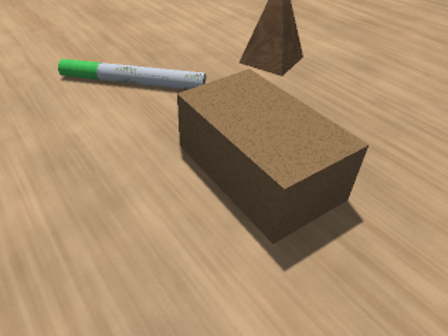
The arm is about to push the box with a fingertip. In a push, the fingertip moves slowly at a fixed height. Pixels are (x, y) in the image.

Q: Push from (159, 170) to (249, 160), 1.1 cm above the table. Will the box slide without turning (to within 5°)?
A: Yes

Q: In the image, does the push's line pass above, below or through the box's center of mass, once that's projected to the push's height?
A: Through it

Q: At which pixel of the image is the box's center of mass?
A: (259, 145)

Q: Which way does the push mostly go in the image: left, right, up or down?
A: right
